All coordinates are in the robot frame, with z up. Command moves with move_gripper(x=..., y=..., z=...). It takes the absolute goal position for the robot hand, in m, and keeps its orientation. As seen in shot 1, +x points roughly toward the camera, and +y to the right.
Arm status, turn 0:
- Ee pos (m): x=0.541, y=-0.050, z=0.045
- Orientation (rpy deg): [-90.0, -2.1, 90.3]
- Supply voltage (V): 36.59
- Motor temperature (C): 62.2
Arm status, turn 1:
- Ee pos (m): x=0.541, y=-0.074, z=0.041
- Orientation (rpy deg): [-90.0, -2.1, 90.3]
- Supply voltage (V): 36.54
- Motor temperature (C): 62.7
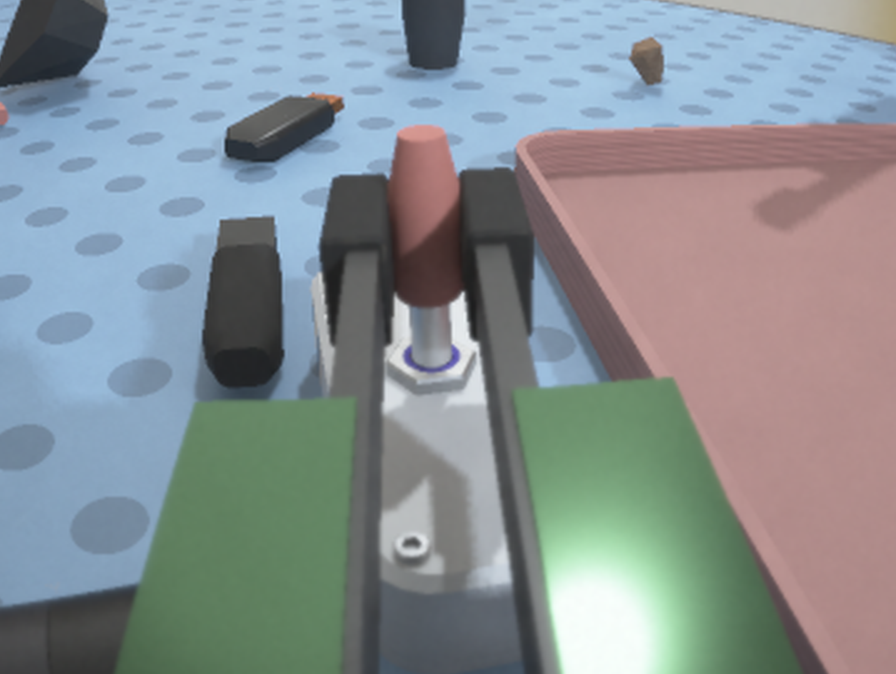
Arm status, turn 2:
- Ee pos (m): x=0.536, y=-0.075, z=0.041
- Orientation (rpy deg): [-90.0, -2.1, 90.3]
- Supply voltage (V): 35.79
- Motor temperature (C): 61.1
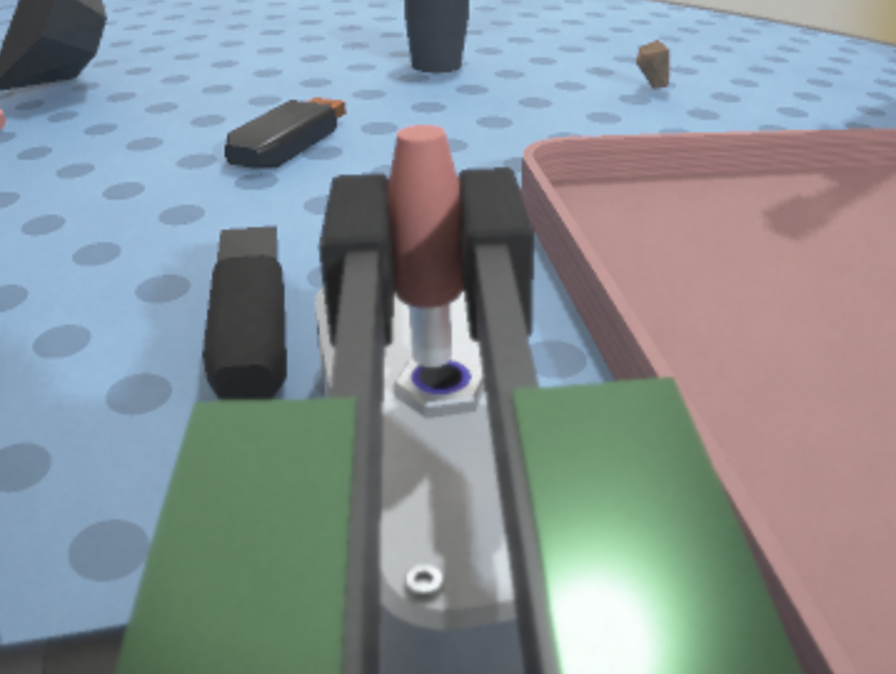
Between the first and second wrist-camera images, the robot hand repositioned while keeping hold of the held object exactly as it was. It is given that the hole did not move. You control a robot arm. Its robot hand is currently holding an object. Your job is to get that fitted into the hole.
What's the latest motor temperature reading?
61.1 C

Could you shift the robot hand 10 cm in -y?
move_gripper(x=0.536, y=-0.175, z=0.041)
